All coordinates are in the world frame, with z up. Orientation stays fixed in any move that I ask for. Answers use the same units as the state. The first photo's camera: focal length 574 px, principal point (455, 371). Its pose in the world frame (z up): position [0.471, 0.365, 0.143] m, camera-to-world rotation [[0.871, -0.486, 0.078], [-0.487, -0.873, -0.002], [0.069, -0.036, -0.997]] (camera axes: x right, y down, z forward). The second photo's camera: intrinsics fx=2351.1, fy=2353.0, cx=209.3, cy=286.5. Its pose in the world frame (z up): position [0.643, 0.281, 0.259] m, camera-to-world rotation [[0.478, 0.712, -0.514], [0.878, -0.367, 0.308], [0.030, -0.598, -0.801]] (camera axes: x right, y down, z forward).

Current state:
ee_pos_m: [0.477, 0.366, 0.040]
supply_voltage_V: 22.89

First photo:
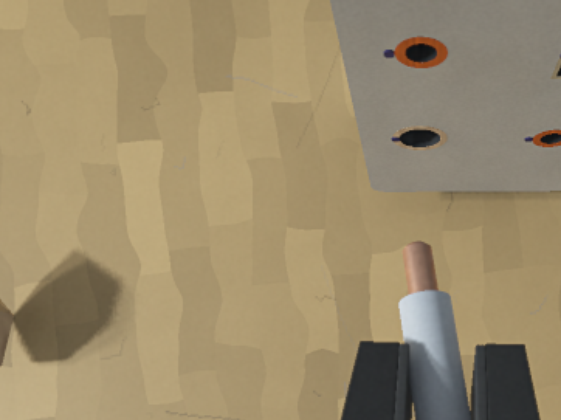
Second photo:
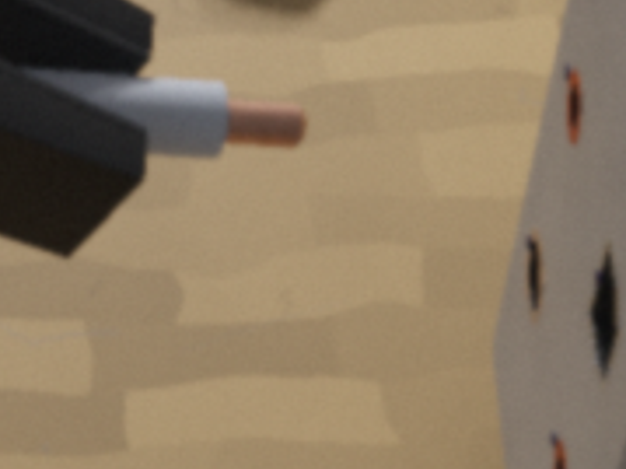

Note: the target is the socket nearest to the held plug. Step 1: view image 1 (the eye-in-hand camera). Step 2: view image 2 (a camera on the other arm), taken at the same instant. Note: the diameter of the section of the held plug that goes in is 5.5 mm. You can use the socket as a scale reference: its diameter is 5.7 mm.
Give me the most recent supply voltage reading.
22.89 V
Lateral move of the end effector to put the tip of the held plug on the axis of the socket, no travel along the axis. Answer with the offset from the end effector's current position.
[0.002, -0.001, 0.006]
